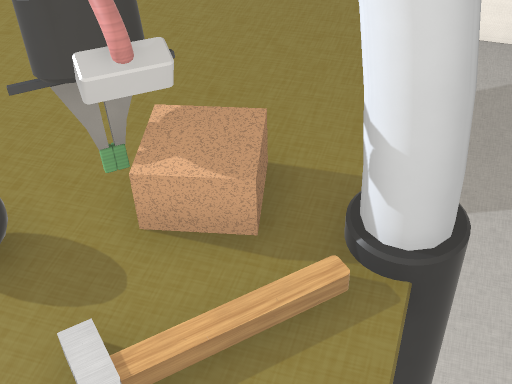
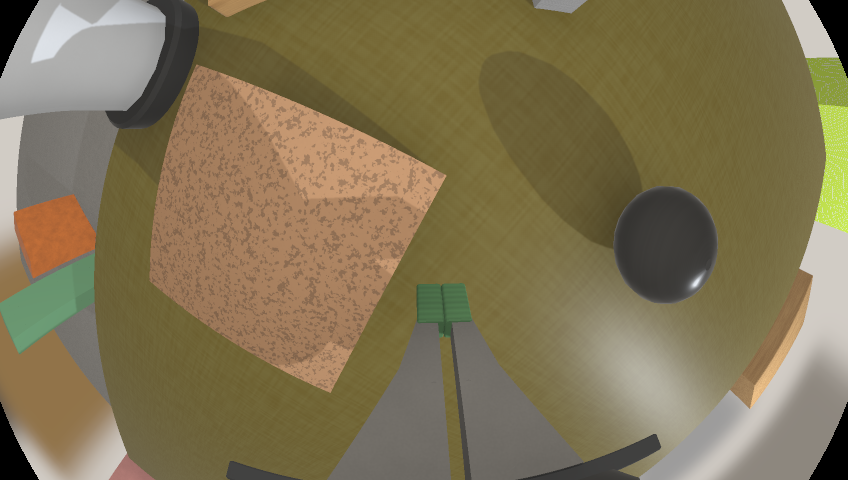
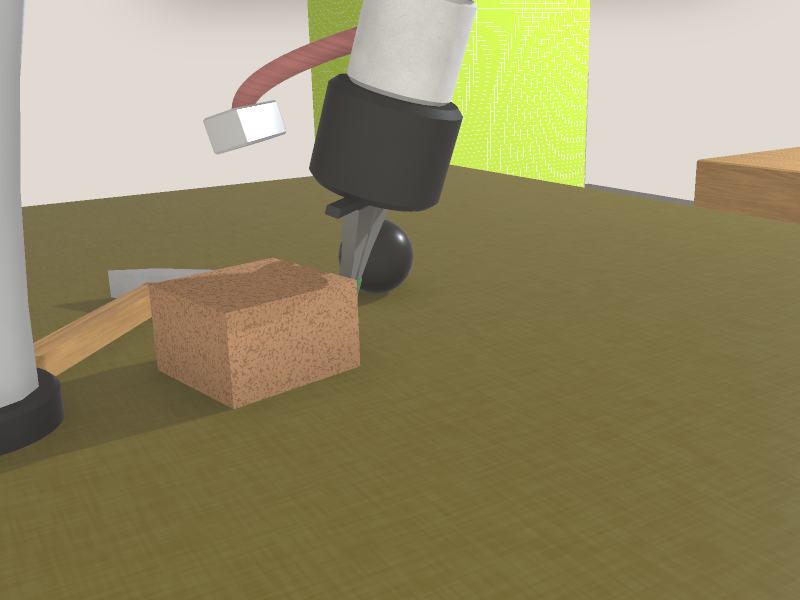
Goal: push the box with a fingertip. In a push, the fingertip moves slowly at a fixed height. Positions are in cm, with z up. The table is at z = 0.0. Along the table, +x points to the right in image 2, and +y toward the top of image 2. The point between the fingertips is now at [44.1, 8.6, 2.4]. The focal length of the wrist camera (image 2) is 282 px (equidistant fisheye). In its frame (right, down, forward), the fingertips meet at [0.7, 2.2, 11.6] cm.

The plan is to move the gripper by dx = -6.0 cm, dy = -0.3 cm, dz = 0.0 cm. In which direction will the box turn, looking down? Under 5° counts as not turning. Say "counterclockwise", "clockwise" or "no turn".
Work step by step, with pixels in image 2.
The push goes from [440, 292] to [303, 296].
In image 2, it goes mostly left.
The center of mass is at [282, 221]. Projected to the push's height, it's at [286, 219].
The push's line passes below the center of mass.
Pushing left, below the center of mass, turns it clockwise.
Answer: clockwise

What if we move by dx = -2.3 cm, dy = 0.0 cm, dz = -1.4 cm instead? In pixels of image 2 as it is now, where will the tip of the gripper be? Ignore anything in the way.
[387, 279]

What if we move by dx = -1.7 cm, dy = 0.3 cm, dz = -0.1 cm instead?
[398, 286]

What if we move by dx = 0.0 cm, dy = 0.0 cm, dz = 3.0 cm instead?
[447, 333]

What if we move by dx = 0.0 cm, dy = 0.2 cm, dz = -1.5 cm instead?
[437, 274]
